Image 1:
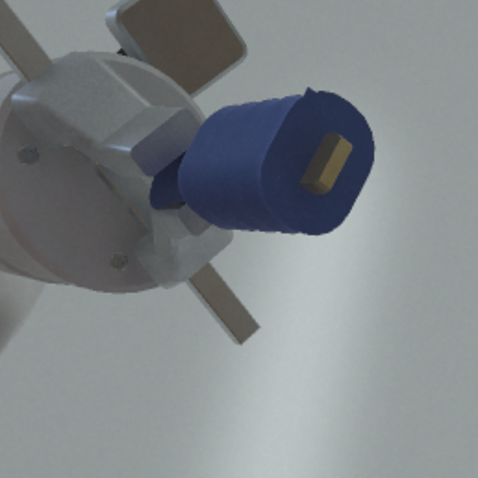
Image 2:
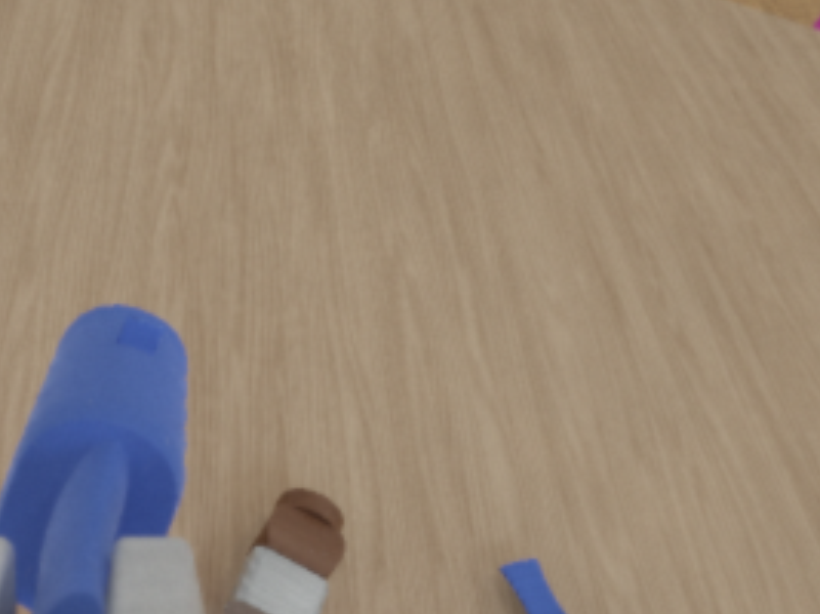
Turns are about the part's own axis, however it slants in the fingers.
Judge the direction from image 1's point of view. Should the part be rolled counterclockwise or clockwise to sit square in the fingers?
clockwise
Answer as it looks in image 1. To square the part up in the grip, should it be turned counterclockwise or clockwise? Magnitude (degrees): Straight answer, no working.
clockwise, 21 deg
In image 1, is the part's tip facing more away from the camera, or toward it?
toward
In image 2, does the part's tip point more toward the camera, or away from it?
away
